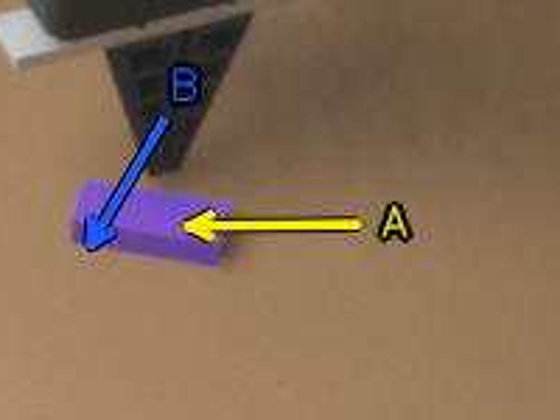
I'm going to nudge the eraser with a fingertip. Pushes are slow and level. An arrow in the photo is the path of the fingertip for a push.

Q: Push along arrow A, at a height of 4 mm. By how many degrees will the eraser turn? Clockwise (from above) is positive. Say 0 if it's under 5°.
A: 0
